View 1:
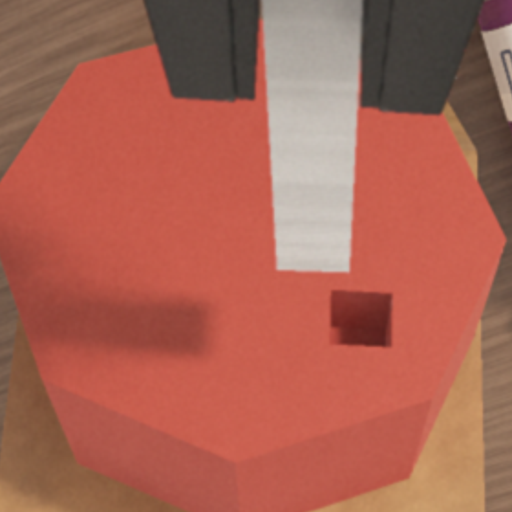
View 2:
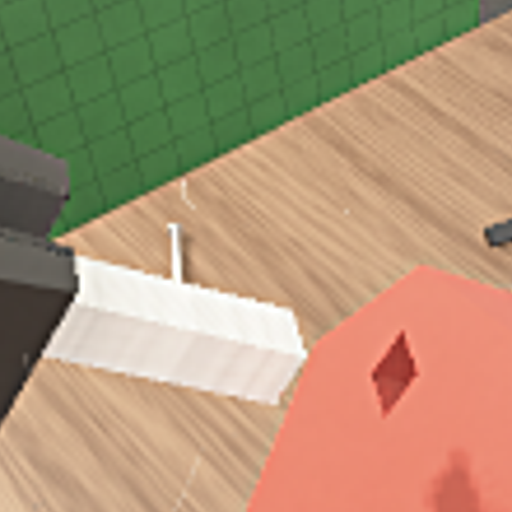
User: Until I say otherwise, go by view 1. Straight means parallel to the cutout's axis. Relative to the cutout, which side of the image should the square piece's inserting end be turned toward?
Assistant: Left
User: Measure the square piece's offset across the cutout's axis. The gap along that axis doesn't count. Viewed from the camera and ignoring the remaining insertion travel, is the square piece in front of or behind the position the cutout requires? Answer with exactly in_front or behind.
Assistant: in_front
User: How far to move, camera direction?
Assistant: 4.1 mm away from the camera.
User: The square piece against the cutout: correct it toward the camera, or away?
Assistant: away
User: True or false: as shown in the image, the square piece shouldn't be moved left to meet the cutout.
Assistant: True
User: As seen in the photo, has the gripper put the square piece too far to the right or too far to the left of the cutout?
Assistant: It has put it too far to the left.
